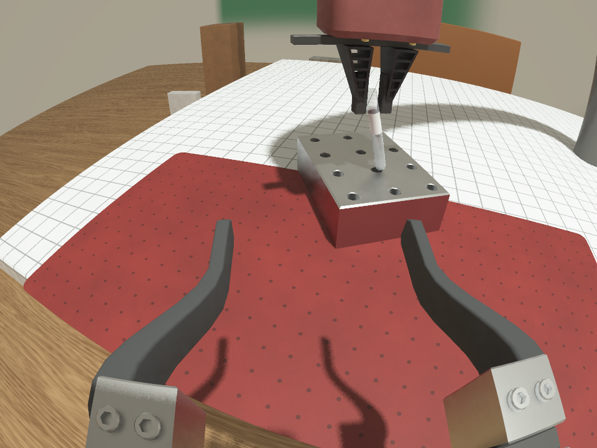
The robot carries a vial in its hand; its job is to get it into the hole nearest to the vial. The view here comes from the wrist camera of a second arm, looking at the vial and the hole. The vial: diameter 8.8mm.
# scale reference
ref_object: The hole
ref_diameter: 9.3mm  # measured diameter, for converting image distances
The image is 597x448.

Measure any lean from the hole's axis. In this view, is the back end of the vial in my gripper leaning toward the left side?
Yes

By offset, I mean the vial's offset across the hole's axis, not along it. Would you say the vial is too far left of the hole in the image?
No

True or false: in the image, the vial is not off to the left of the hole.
True

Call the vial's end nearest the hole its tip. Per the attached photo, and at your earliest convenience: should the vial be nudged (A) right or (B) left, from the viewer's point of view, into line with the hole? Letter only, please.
B

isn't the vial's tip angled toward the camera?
no
